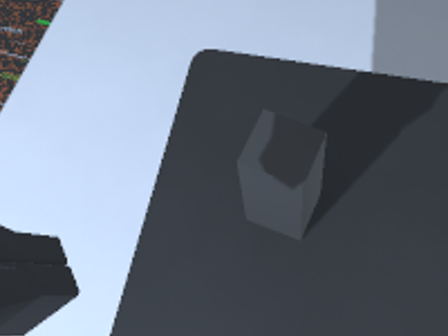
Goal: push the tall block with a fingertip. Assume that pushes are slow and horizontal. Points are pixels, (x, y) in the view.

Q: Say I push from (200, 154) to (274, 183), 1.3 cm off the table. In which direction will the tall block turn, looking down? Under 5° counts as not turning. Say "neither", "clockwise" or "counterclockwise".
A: clockwise
